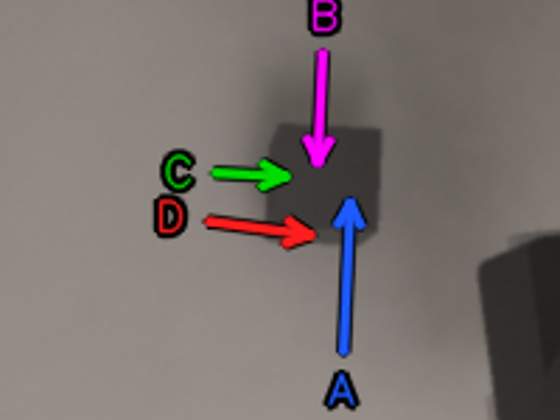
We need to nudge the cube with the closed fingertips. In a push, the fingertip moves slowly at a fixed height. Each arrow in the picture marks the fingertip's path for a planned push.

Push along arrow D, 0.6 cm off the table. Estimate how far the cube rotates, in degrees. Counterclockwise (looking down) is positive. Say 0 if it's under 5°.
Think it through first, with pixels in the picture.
The push goes from (209, 221) to (309, 235).
In the picture, it goes mostly right.
The center of mass is at (320, 187). Projected to the push's height, it's at (317, 192).
The push's line passes below the center of mass.
Pushing right, below the center of mass, turns it counterclockwise.
Answer: 23
